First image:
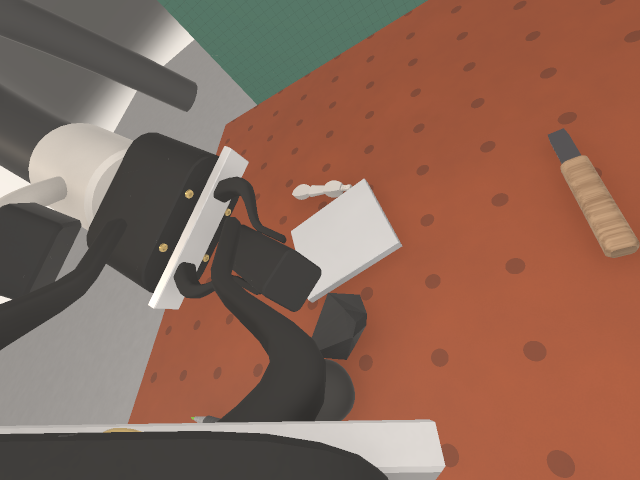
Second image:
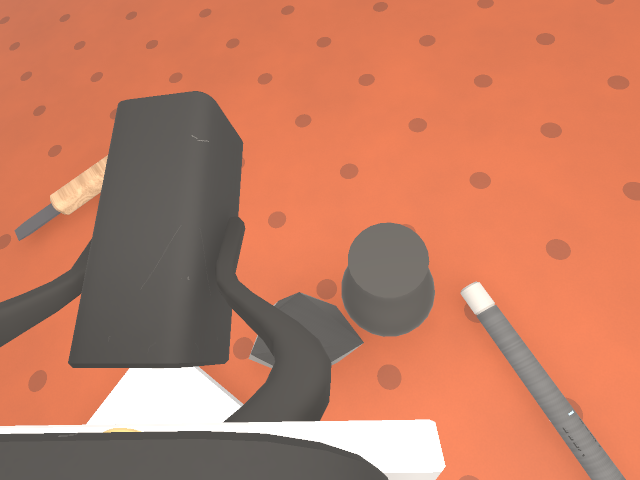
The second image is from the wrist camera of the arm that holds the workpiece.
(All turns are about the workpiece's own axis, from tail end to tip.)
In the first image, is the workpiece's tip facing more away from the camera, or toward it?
Toward
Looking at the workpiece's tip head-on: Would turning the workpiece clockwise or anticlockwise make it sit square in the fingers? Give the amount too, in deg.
Anticlockwise, 9°
